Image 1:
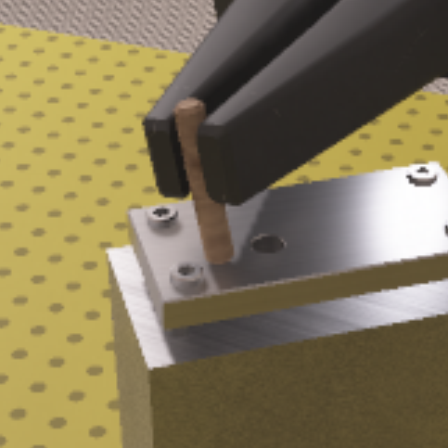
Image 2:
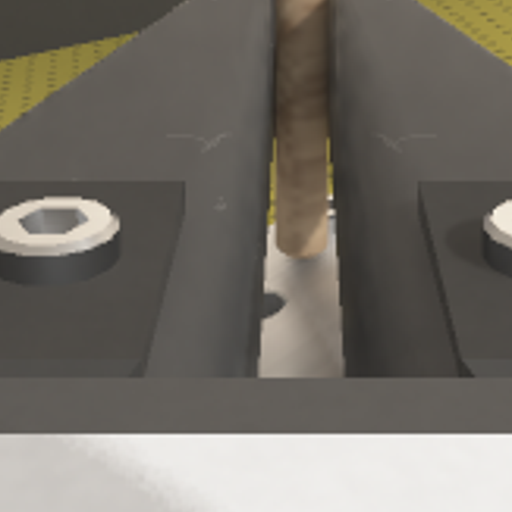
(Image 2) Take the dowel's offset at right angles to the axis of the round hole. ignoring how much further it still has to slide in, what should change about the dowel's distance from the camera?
make it closer
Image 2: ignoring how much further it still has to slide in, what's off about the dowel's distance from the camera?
it's too far
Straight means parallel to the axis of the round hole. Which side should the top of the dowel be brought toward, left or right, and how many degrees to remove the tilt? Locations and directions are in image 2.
Left, 10°
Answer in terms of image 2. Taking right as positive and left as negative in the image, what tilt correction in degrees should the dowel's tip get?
10°
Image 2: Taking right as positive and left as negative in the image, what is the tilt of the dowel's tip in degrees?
-10°
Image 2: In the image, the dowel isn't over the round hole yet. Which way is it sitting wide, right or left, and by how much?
Right, 5 mm
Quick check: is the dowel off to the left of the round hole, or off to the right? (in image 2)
It's off to the right.
